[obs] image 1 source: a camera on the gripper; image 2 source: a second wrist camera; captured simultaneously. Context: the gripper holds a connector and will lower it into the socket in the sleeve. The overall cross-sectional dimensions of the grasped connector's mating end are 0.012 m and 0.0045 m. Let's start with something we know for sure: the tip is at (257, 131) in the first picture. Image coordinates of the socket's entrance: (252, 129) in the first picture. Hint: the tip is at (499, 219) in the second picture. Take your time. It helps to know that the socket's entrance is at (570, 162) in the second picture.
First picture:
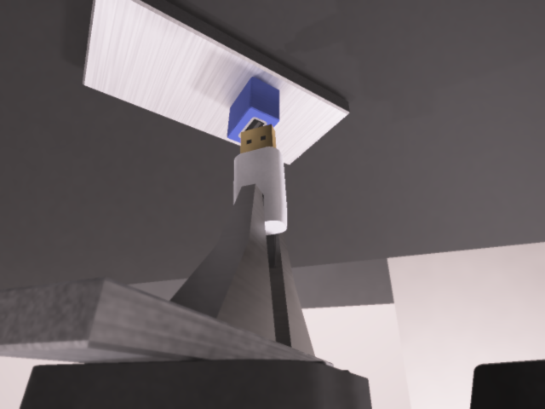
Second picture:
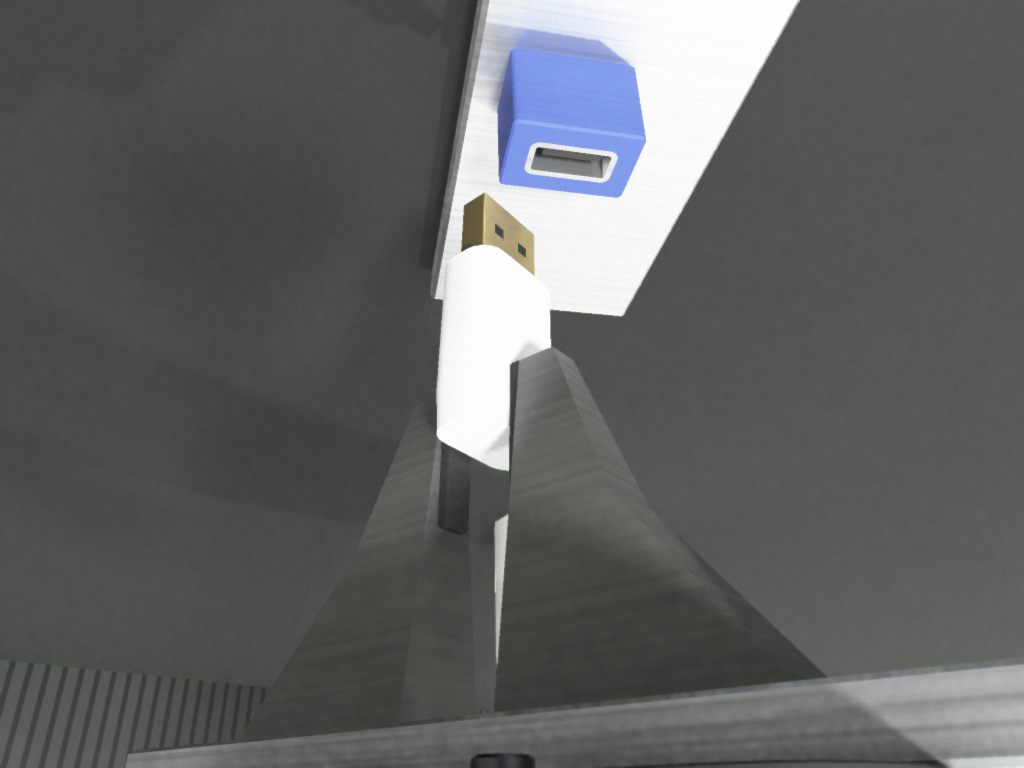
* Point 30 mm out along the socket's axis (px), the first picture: (248, 192)
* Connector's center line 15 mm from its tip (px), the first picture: (258, 165)
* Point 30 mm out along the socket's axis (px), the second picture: (584, 317)
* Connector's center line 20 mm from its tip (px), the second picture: (497, 323)
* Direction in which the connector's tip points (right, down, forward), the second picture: [0.01, -0.85, 0.53]
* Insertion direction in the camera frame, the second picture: [-0.03, -0.87, 0.49]
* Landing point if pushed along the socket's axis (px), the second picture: (498, 169)
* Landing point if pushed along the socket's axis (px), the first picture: (258, 109)

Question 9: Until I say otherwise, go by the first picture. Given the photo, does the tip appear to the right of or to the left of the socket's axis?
Right

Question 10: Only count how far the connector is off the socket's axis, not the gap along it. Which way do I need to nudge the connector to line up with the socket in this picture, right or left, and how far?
Left, 2.2 mm

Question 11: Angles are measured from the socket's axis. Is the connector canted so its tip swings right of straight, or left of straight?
Left

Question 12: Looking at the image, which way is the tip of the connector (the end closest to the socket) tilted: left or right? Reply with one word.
left

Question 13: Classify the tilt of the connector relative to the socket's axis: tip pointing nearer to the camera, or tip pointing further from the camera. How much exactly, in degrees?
1.2° further

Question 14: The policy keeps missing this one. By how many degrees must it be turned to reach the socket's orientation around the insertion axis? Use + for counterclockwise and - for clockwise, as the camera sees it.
39.1°

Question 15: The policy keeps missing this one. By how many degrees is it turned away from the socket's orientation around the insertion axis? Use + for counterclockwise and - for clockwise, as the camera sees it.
-39.1°

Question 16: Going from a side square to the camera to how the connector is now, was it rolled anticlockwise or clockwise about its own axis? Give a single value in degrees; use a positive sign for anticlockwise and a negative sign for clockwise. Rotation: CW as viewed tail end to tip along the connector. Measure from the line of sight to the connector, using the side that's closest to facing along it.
20.2

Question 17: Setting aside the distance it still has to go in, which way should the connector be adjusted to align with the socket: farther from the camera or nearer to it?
Farther

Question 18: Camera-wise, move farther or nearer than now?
Farther

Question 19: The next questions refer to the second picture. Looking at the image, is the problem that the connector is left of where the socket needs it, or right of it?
It's left of it.

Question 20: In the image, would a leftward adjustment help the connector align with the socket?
No

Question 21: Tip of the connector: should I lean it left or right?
Left.

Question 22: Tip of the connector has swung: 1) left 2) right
2
